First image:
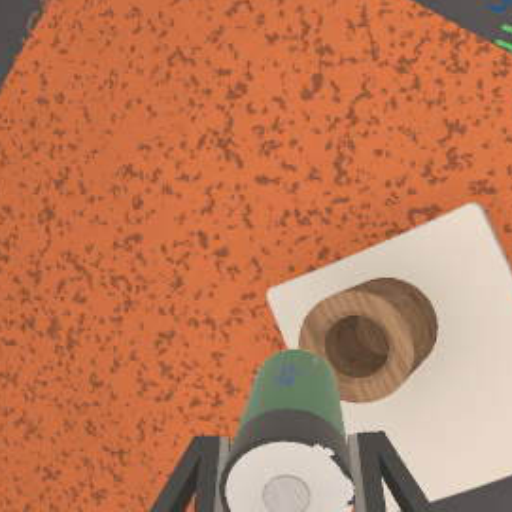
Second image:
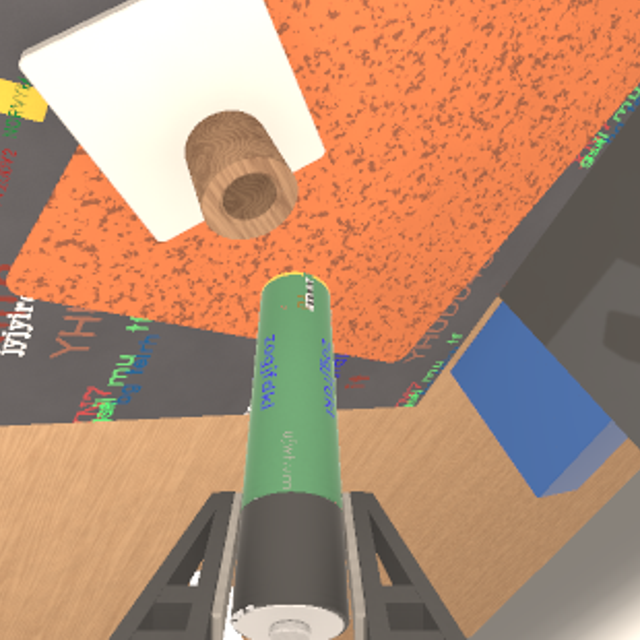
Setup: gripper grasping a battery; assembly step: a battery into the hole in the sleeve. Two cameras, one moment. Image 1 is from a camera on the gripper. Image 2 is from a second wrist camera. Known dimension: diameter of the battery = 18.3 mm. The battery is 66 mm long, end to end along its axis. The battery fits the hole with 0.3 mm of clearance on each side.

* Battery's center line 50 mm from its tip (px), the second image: (292, 512)
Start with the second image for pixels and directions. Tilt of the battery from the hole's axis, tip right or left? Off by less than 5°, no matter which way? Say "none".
Right
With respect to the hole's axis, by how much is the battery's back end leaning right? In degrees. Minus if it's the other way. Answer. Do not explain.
-20
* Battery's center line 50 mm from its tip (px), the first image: (289, 459)
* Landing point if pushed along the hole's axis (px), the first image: (354, 348)
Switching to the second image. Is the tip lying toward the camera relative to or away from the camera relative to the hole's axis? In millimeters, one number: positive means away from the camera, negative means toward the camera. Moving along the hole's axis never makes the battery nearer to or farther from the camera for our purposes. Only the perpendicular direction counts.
-0.1
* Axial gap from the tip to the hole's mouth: 44.5 mm
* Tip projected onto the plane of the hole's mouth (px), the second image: (251, 200)
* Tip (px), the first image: (296, 386)
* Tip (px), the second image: (295, 295)
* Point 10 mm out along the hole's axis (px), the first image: (343, 355)
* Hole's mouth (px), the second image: (251, 200)
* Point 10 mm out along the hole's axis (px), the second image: (259, 217)
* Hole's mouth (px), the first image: (354, 348)
